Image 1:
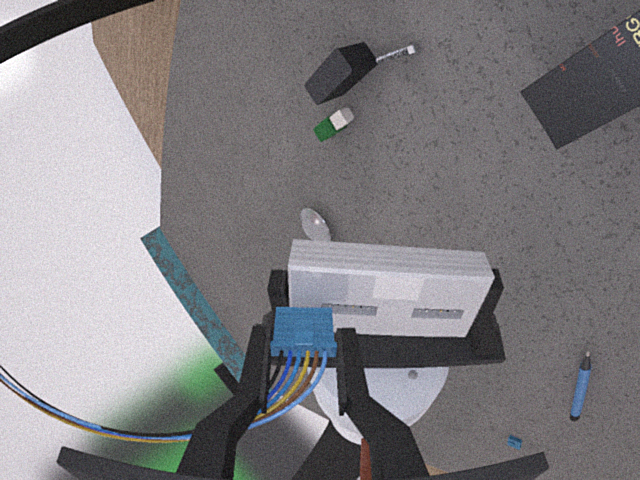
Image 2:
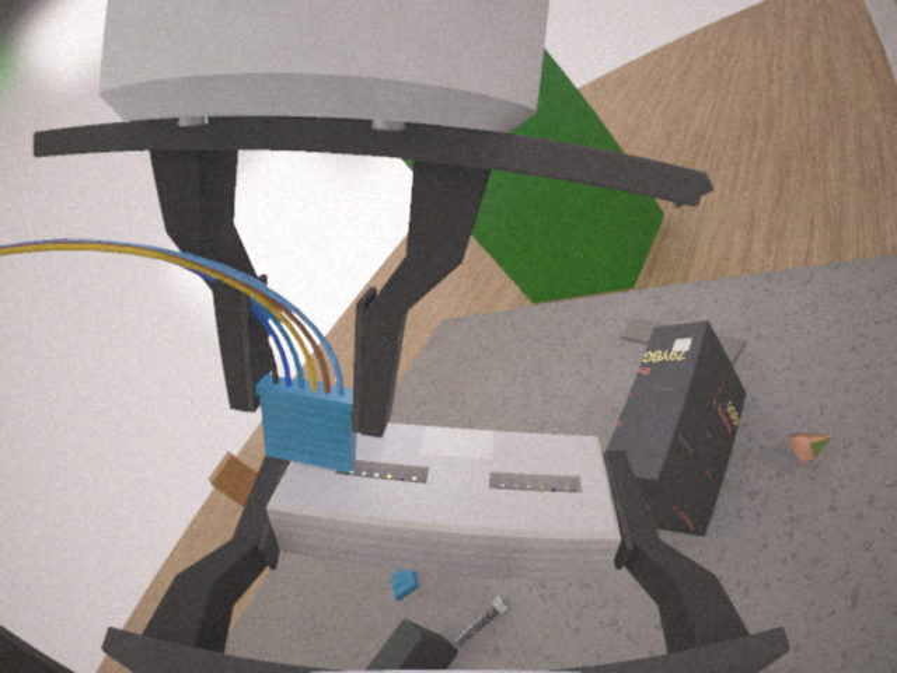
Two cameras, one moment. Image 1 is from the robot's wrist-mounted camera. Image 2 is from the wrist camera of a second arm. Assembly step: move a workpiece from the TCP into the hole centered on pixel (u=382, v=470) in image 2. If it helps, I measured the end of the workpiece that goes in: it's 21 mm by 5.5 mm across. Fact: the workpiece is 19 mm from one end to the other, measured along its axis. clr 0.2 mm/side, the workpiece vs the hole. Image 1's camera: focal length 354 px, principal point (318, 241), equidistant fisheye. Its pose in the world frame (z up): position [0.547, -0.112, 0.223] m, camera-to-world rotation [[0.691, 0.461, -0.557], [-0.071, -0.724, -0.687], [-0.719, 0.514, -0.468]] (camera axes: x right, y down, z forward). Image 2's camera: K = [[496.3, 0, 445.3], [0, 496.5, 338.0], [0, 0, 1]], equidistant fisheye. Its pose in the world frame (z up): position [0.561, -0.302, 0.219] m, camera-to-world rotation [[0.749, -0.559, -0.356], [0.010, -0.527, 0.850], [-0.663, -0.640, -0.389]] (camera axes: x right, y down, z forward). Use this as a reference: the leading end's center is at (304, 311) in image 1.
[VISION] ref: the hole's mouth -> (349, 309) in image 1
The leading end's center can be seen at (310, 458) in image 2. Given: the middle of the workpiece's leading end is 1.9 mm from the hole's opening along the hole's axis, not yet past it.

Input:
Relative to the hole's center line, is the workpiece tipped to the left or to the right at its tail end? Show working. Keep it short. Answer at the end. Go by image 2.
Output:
Leading end at (310, 458)
10 mm back along its center line: (308, 423)
If it were straight, that would be at (304, 424)
The difference has a component of 4.3 px to the right
At about 4.38 px/mm, that's 4.3 / 4.38 = 1.0 mm
Its tail end leans asin(1.0 / 10) = 6° that way, so its leading end points to the left
Final answer: right
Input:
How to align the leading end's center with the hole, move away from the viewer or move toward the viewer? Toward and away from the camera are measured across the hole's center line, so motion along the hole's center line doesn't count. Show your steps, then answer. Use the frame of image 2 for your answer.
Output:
Image 2: leading end at (310, 458), hole at (382, 470)
Image 1: leading end at (304, 311), hole at (349, 309)
Let g be the gap along the axis, d the offset away from image 2's camera, and s the offset to the right in image 2
s ≈ -16.4 mm
In image 2 it looks 3.8 mm out along the axis: 0.75 g + 0.66 d + 0.06 s = 3.8
In image 1 it looks 1.0 mm out along the axis: 0.76 g - 0.63 d - 0.17 s = 1.0
Solving: g = 1.9 mm, d = 5.1 mm
Final answer: toward
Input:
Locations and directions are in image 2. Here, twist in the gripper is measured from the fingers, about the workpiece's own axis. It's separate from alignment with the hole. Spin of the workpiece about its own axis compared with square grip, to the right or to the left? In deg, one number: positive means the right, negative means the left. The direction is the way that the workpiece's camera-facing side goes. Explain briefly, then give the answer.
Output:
Across its leading end, its midline runs from (269, 449) to (353, 466)
Square in the fingers, that would run from (269, 449) to (353, 466)
So it's rolled about 0°
Final answer: 0
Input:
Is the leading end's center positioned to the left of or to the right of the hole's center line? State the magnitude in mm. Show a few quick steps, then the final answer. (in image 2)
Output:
Leading end at (310, 458), hole at (382, 470)
Gap along the axis ≈ 1.9 mm
Pushed straight in, it lands at (311, 464)
Its miss has a component of 69.4 px to the left
Scale that way ≈ 4.23 px/mm
Offset = 69.4 / 4.23 = 16.4 mm
Final answer: 16.4 mm left
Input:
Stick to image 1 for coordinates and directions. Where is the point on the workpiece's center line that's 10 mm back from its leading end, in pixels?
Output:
(303, 331)
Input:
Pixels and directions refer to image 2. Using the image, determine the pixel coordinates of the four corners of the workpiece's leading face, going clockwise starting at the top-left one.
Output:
(274, 443), (356, 459), (350, 473), (265, 456)
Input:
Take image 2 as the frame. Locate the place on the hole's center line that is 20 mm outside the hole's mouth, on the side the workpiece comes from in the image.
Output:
(377, 399)
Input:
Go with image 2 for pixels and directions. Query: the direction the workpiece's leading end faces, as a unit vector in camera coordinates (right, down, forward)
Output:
[-0.11, 0.91, 0.40]
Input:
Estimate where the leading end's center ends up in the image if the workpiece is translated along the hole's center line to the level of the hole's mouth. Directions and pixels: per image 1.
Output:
(304, 308)
